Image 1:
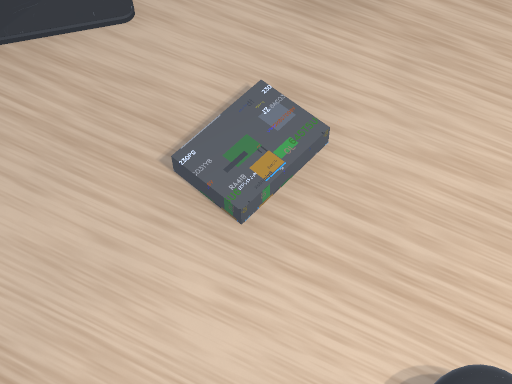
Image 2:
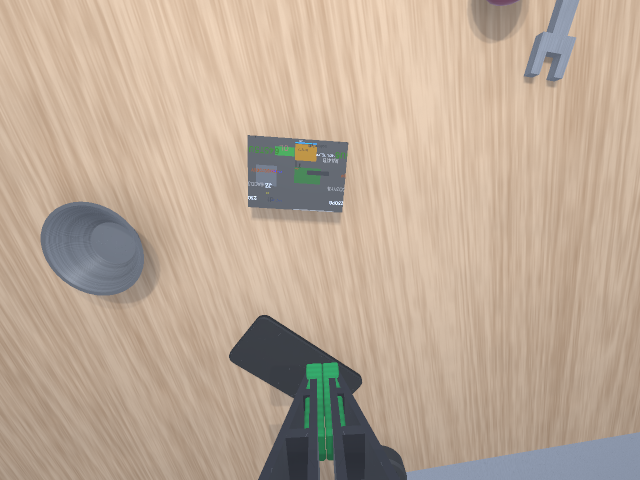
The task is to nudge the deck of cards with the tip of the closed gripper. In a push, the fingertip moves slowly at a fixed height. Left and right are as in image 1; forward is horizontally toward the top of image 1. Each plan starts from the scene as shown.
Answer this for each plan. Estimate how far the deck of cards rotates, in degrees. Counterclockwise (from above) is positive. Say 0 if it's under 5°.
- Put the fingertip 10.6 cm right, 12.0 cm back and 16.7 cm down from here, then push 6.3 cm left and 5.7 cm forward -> -41
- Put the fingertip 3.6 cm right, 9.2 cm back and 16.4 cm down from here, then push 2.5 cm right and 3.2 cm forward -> 0
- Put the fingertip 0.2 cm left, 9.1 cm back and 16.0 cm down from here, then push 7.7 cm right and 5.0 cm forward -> 0
